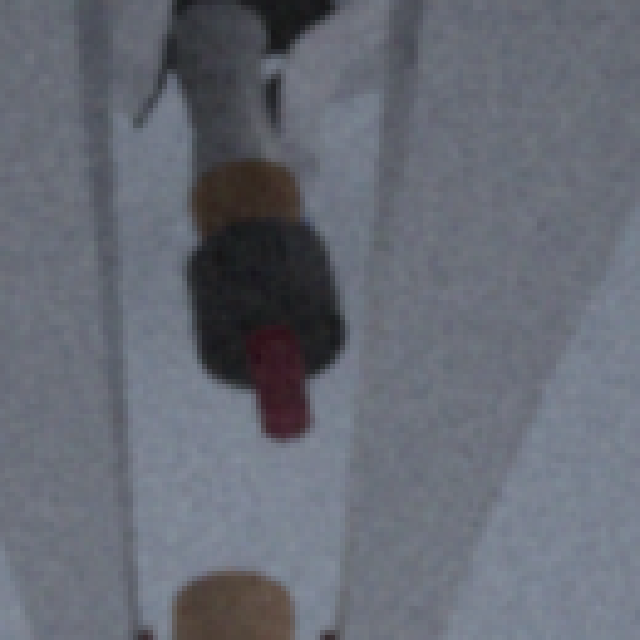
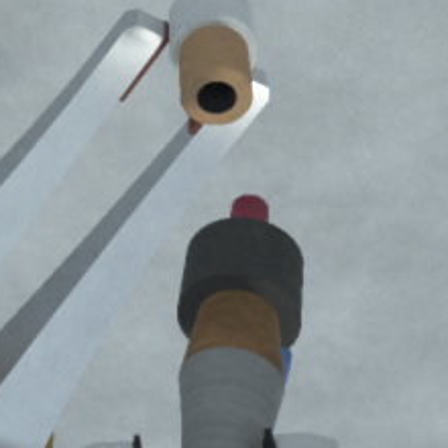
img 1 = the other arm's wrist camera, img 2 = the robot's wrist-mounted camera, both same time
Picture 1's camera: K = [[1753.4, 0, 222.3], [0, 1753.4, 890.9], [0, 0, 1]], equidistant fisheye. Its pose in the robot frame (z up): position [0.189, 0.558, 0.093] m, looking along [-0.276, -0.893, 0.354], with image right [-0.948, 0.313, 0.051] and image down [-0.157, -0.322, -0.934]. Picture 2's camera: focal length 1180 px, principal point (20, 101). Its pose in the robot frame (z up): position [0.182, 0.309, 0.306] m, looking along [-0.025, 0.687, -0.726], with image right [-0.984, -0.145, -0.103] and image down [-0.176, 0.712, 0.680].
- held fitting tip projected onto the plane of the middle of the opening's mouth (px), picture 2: (241, 119)
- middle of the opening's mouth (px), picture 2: (216, 97)
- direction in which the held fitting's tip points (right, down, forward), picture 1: [0.12, 0.90, -0.41]
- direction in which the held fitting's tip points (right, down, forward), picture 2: [0.22, -0.56, 0.80]
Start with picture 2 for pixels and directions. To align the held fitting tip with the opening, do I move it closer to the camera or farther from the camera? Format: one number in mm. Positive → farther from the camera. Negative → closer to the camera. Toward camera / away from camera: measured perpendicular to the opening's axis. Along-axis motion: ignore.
-4
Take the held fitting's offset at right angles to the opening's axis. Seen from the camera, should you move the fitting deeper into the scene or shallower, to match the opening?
Shallower
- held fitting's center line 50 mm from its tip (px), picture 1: (225, 99)
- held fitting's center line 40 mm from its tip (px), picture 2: (225, 435)
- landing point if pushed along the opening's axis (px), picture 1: (293, 595)
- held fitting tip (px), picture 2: (250, 207)
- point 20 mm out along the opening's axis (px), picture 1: (231, 442)
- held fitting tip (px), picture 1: (287, 425)
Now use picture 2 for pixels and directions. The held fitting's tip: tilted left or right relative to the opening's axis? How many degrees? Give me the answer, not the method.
right, 8 deg
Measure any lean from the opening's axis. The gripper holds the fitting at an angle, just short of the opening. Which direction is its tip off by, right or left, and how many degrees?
Right, 8 degrees
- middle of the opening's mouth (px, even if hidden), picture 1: (233, 604)
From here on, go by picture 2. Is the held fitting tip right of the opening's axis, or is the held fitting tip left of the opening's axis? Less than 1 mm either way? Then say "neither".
right
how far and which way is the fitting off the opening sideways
3 mm right
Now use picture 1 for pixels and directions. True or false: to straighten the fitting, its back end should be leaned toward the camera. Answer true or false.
false
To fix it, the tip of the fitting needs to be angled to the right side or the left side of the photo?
It needs to be angled to the left side.
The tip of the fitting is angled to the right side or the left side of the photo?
It is angled to the right side.
